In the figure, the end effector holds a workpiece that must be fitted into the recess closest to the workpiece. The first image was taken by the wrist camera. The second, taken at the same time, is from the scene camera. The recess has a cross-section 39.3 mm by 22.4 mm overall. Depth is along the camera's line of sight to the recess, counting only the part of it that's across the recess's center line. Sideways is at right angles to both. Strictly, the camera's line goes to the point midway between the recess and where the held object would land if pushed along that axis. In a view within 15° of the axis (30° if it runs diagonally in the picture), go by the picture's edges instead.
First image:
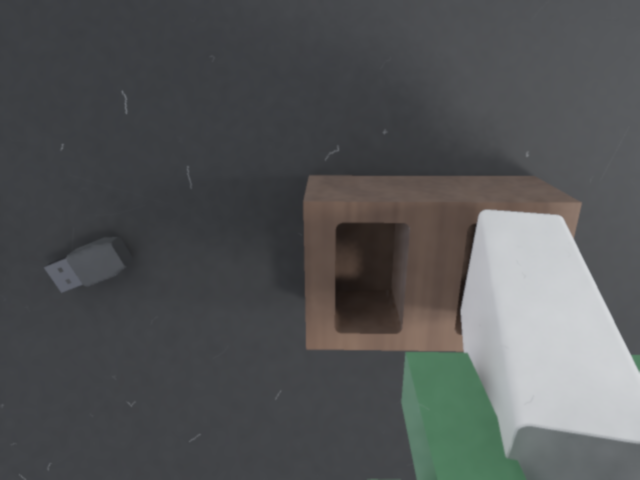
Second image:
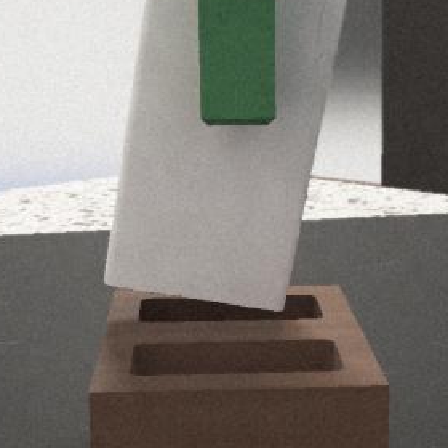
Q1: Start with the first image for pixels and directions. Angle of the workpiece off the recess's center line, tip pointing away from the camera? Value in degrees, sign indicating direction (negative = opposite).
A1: -1
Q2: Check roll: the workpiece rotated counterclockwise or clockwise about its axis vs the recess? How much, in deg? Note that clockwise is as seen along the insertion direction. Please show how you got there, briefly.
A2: Across its tip, its midline runs from (469, 266) to (547, 273)
Matched to the recess, that would run from (469, 266) to (547, 273)
So it's rolled about 0°
Answer: 0 degrees
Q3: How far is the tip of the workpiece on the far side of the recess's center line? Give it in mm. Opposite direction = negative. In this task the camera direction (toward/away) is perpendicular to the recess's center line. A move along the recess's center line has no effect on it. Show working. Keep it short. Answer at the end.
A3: The first image: tip at (507, 269), recess at (496, 282)
The second image: tip at (194, 279), recess at (229, 308)
Let g be the gap along the axis, d the offset away from the first image's camera, and s the offset to the right in the first image
s ≈ 4.8 mm
In the first image it looks -1.3 mm out along the axis: 0.55 g + 0.83 d - 0.02 s = -1.3
In the second image it looks 6.3 mm out along the axis: 0.97 g + 0.16 d + 0.17 s = 6.3
Solving: g = 6.6 mm, d = -5.8 mm
Answer: -5.8
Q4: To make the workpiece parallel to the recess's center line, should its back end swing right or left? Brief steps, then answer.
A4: Tip at (507, 269)
50 mm back along its center line: (541, 415)
If it were straight, that would be at (605, 386)
The difference has a component of 69.4 px left
At about 5.36 px/mm, that's 69.4 / 5.36 = 12.9 mm
Its back end leans asin(12.9 / 50) = 15° that way, so its tip points right
Answer: Right
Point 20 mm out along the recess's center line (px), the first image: (521, 316)
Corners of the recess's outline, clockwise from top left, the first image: (468, 223), (544, 223), (522, 335), (453, 334)
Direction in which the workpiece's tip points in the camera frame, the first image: [0.22, -0.52, 0.82]
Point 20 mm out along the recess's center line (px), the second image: (228, 217)
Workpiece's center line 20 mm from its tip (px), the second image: (209, 193)
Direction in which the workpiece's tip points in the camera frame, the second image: [-0.18, 0.91, 0.37]
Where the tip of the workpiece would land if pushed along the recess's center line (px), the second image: (195, 309)
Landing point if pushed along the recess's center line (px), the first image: (499, 260)
